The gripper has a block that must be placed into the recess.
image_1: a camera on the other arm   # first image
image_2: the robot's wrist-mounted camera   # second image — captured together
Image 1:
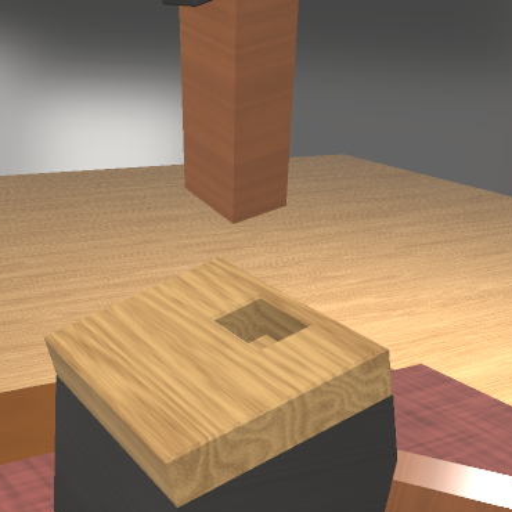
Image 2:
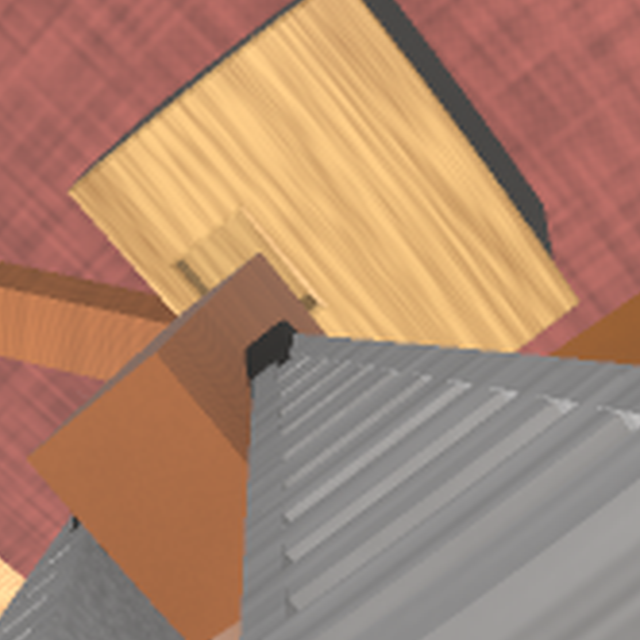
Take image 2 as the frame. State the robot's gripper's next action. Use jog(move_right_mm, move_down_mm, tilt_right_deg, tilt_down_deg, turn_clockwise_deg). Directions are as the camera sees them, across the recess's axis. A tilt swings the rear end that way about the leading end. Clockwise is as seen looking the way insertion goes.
jog(-1.4, -0.1, 10, 5, 0)
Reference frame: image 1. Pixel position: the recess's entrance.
(259,320)
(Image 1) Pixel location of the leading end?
(234,196)
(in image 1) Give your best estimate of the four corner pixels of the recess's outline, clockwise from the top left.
(213,317), (260,295), (309,323), (259,348)
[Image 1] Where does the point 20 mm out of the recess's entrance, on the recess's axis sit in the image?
(250,267)
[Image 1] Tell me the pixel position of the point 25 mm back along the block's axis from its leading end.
(235,115)
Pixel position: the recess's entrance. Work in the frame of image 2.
(248,285)
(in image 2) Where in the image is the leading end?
(268,339)
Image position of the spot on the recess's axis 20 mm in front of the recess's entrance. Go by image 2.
(253,307)
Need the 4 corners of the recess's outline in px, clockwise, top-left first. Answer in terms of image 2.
(174,265), (241,211), (319,305), (254,357)
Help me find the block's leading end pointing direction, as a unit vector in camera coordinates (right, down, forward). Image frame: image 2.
[0.06, -0.31, 0.95]
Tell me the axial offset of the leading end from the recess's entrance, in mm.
44 mm
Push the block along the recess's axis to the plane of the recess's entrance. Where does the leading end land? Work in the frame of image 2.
(254,285)
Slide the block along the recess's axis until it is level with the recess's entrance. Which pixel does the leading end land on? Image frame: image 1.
(255,321)
